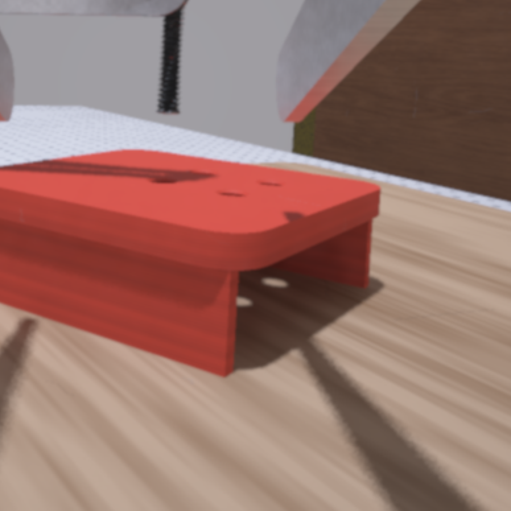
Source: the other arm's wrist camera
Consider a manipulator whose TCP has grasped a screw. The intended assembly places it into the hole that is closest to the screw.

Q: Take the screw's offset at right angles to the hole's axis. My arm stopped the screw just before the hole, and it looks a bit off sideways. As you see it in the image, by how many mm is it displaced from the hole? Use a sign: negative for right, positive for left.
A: -1 mm
